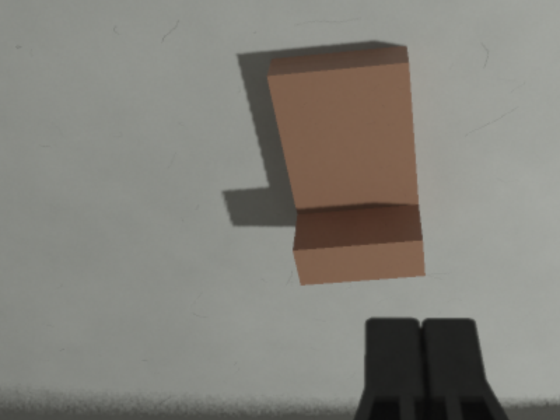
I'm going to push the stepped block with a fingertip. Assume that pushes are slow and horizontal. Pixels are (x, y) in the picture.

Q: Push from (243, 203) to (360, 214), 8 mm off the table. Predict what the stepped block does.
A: It slides, and turns counterclockwise by about 35° (seen from above).
